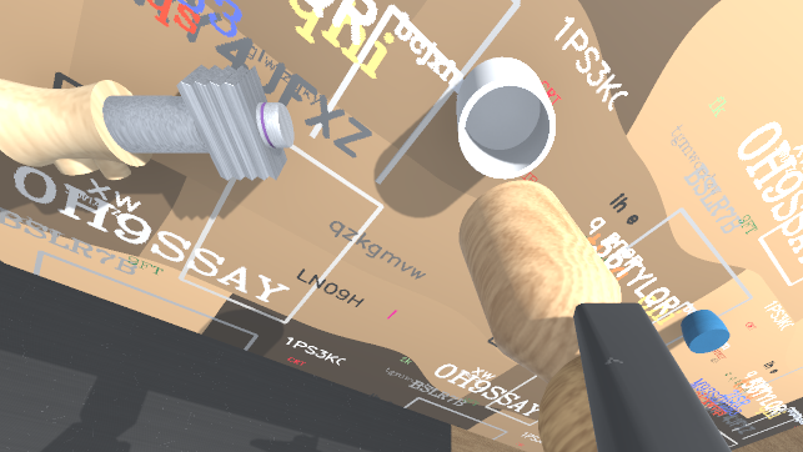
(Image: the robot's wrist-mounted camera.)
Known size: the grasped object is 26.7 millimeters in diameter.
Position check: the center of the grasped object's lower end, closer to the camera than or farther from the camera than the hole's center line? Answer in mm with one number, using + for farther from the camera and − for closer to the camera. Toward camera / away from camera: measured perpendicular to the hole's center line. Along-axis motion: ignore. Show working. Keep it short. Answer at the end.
Leading end at (510, 229), hole at (507, 133)
Gap along the axis ≈ 48.3 mm
Pushed straight in, it lands at (493, 143)
Its miss has a component of 6.1 px farther from the camera
Scale that way ≈ 3.06 px/mm
Offset = 6.1 / 3.06 = 2.0 mm
Answer: +2.0
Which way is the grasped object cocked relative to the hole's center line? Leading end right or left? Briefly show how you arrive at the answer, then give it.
Leading end at (510, 229)
30 mm back along its center line: (555, 314)
If it were straight, that would be at (528, 318)
The difference has a component of 26.9 px right
At about 5.04 px/mm, that's 26.9 / 5.04 = 5.3 mm
Its tail end leans asin(5.3 / 30) = 10° that way, so its leading end points left
Answer: Left
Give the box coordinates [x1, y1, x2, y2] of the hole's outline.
[464, 86, 549, 173]
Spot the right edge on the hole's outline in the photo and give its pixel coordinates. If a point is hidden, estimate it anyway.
(549, 120)
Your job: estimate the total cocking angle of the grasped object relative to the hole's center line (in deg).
10
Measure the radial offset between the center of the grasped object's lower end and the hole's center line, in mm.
5.5
